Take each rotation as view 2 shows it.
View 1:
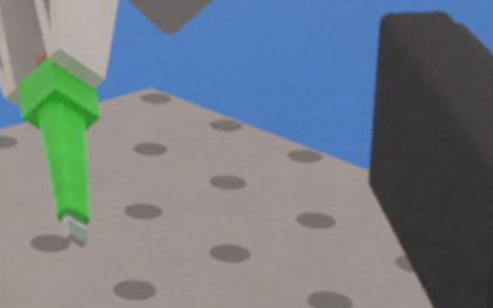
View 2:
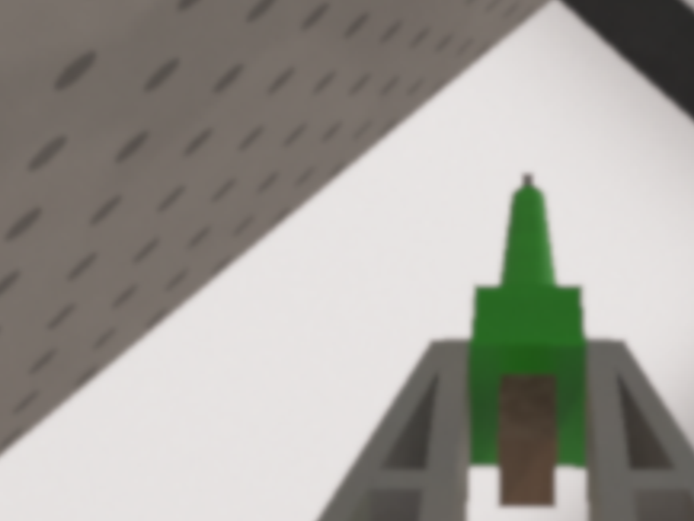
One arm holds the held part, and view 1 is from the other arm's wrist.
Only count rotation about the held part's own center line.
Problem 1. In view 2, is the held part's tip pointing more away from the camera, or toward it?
Away
